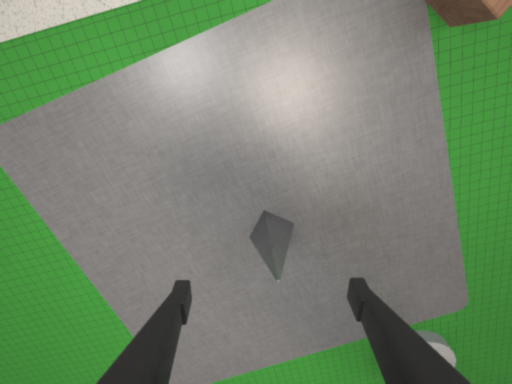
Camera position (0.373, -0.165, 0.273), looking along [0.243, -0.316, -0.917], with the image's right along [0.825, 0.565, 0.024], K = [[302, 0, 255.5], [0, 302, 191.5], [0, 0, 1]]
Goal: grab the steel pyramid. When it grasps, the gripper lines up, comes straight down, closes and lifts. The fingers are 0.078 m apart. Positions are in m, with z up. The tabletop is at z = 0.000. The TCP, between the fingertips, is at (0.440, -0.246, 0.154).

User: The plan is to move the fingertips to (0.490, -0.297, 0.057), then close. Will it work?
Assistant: No.

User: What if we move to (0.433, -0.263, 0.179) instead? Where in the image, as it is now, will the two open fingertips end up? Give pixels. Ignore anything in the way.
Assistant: (148, 348) and (327, 344)

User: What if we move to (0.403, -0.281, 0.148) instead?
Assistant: (99, 294) and (248, 292)

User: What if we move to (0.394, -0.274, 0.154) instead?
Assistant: (81, 288) and (241, 286)

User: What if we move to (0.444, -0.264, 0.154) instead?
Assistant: (181, 316) and (331, 314)
